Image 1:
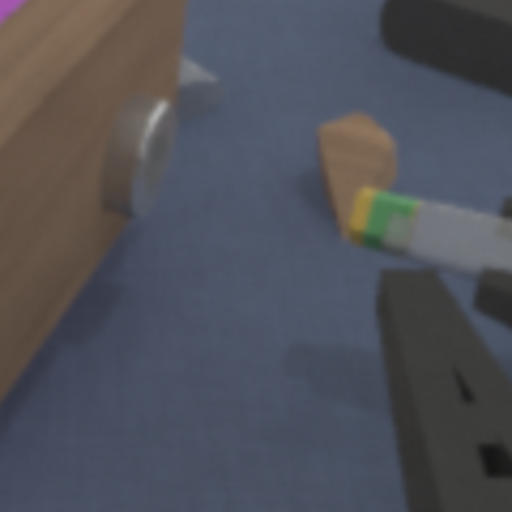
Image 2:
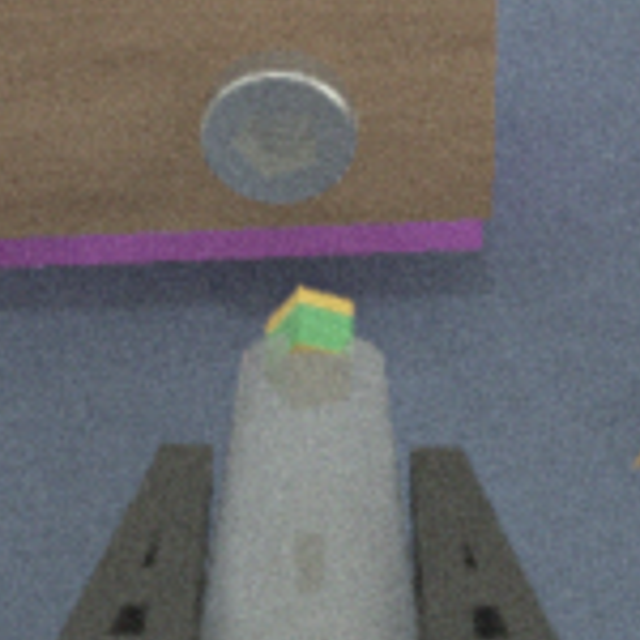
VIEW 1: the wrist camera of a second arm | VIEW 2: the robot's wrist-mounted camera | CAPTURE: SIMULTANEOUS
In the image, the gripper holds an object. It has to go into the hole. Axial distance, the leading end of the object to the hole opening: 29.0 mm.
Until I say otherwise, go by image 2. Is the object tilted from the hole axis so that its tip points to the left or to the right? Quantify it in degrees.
0.0 deg
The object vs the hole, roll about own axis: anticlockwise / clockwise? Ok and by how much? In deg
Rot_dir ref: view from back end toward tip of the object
3.7 deg clockwise
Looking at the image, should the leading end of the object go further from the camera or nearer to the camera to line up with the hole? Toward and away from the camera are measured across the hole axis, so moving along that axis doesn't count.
Nearer
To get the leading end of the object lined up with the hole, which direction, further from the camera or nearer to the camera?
Nearer
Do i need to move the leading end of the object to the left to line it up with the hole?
Yes
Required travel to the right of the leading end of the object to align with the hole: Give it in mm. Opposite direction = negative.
-4.3
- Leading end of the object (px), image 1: (355, 213)
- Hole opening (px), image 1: (156, 161)
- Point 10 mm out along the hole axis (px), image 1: (221, 178)
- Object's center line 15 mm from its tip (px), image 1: (460, 242)
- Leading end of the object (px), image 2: (313, 321)
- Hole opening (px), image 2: (278, 141)
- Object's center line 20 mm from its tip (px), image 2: (311, 470)
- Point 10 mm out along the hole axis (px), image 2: (275, 191)
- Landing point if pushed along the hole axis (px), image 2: (315, 157)
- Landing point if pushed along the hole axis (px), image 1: (164, 161)
